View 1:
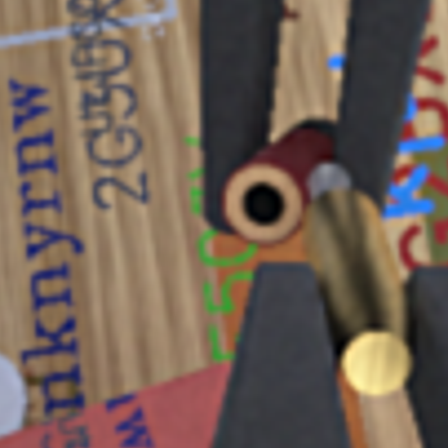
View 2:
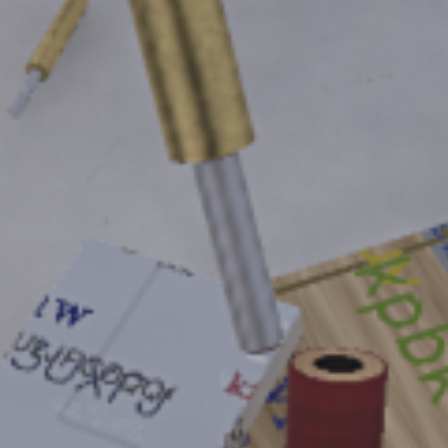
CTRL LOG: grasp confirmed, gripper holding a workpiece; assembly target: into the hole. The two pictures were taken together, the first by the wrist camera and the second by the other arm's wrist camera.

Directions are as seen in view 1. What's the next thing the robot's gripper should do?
Swing the workpiece's rear end 16 deg left, pivoting on its tip. Move the workpiece 7.4 mm left and 3.3 mm down in the image. Then slide it straight in.
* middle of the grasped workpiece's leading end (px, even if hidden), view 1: [328, 181]
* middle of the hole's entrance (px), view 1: [263, 204]
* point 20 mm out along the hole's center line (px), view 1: [210, 251]
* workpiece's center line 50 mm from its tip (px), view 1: [369, 334]
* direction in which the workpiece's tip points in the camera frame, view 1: [-0.06, -0.18, 0.98]
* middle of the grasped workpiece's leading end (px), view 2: [263, 347]
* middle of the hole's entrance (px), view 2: [338, 364]
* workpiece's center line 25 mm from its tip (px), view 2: [191, 65]
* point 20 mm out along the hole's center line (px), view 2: [351, 142]
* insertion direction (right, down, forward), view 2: [-0.05, 0.95, 0.30]
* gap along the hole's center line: 3.0 mm
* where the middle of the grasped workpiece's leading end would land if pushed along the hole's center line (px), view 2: [261, 380]
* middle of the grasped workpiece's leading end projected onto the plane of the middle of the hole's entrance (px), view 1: [334, 175]
